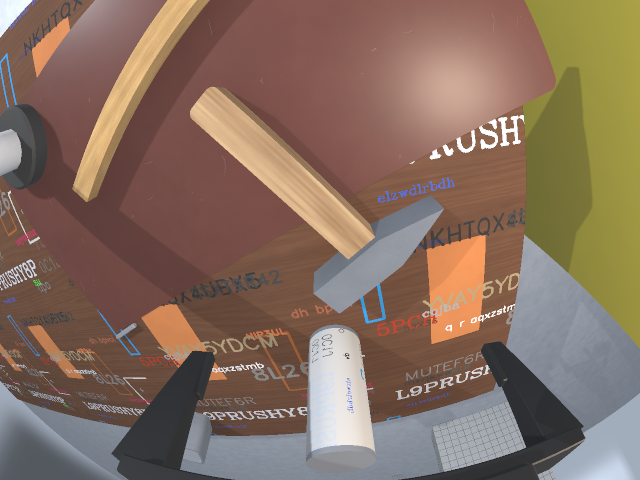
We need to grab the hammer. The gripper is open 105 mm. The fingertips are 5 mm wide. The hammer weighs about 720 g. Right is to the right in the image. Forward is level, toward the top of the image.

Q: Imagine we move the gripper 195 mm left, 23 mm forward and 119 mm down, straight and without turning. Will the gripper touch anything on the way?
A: No
